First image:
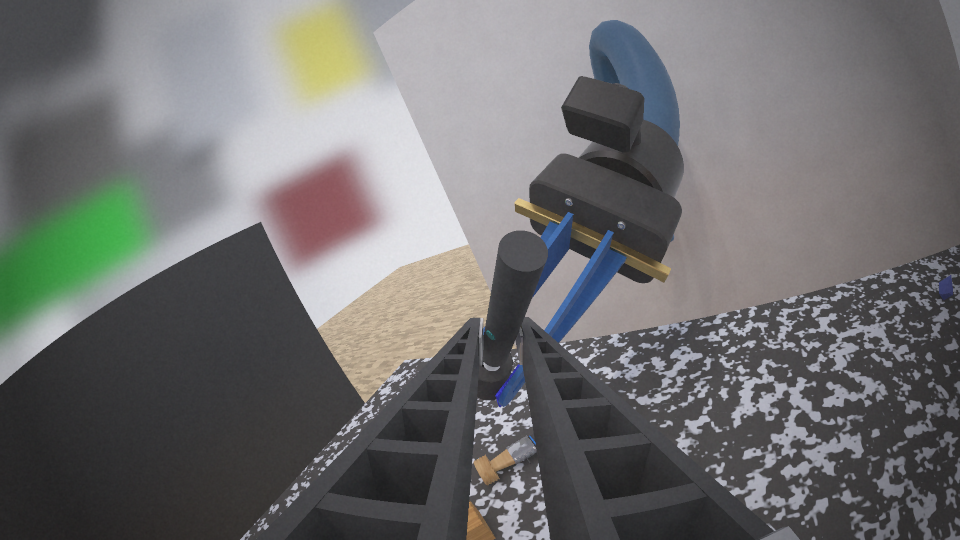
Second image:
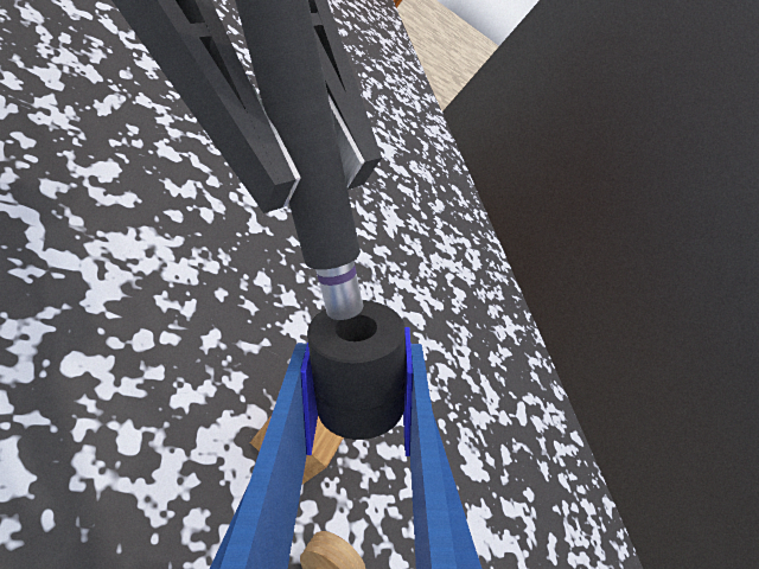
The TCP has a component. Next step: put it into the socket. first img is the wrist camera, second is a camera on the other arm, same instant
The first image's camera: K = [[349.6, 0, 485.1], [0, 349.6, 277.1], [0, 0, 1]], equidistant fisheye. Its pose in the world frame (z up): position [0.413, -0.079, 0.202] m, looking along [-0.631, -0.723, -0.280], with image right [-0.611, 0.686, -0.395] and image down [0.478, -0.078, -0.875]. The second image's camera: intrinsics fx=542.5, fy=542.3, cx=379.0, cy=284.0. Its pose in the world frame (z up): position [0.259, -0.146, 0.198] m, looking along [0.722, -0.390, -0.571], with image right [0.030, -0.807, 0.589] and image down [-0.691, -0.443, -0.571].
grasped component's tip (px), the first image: [492, 362]
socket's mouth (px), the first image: [490, 361]
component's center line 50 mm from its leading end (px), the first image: [505, 314]
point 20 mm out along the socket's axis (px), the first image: [491, 337]
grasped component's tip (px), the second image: [345, 310]
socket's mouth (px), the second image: [356, 327]
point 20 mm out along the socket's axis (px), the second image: [350, 244]
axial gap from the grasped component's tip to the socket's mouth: 3.3 mm
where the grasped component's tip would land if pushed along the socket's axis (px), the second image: [346, 322]
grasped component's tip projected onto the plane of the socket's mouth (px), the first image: [491, 366]

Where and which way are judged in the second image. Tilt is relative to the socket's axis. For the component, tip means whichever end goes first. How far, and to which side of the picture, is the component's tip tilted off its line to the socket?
8° to the right

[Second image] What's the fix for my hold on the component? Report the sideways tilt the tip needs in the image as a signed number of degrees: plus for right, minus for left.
-8°

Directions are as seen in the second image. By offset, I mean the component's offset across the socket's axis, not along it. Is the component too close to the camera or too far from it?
Too far

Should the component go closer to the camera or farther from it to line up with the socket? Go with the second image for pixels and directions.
Closer

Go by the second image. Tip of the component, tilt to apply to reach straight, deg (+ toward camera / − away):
-7°

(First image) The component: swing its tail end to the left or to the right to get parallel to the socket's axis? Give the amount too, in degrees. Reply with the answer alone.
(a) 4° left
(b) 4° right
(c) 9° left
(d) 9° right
a

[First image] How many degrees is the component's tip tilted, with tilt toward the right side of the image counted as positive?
-4°

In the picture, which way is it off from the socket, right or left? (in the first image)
right

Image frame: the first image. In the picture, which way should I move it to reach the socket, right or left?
left
